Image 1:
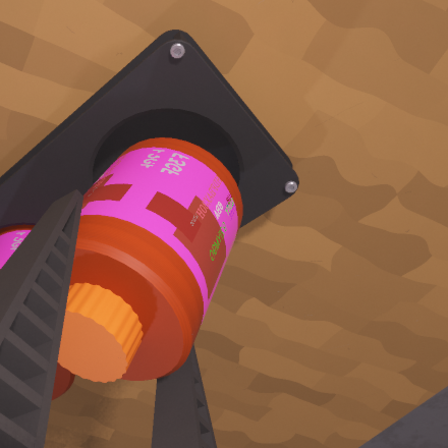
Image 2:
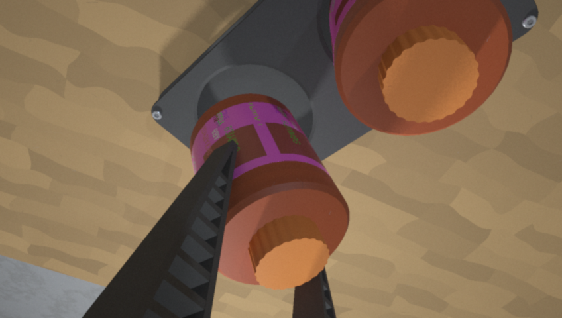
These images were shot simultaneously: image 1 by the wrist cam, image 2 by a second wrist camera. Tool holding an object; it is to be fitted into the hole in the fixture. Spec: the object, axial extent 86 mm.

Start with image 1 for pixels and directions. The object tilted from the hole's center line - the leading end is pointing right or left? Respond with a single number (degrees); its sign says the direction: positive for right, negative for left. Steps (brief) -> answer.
Leading end at (174, 199)
50 mm back along its center line: (128, 272)
If it were straight, that would be at (179, 280)
The difference has a component of 50.4 px left
At about 2.85 px/mm, that's 50.4 / 2.85 = 17.7 mm
Its back end leans asin(17.7 / 50) = 21° that way, so its leading end points right
=> 21
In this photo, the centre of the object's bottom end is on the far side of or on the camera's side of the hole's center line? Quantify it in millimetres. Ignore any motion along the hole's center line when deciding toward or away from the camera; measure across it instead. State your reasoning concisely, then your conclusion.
Image 1: leading end at (174, 199), hole at (165, 181)
Image 2: leading end at (244, 140), hole at (254, 120)
Let g be the gap along the axis, d the offset away from image 1's camera, and s the offset to the right in image 1
s ≈ 3.6 mm
In image 1 it looks 8.0 mm out along the axis: 0.53 g + 0.85 d - 0.01 s = 8.0
In image 2 it looks 12.4 mm out along the axis: 0.54 g - 0.8 d + 0.26 s = 12.4
Solving: g = 18.3 mm, d = -2.0 mm
=> Camera's side, 2.0 mm
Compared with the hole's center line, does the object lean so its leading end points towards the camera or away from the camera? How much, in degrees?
Away, 2 degrees
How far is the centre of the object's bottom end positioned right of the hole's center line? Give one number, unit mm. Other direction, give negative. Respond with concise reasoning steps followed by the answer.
Leading end at (174, 199), hole at (165, 181)
Gap along the axis ≈ 18.2 mm
Pushed straight in, it lands at (173, 177)
Its miss has a component of 7.7 px right
Scale that way ≈ 2.16 px/mm
Offset = 7.7 / 2.16 = 3.6 mm
=> 3.6
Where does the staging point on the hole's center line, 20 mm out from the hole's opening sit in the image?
(166, 206)
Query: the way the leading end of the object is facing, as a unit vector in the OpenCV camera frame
[0.38, -0.54, 0.76]
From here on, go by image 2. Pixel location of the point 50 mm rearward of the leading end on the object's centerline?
(268, 201)
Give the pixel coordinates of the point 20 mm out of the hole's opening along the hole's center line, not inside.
(250, 139)
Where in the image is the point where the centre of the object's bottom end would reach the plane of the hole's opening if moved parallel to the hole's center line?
(249, 123)
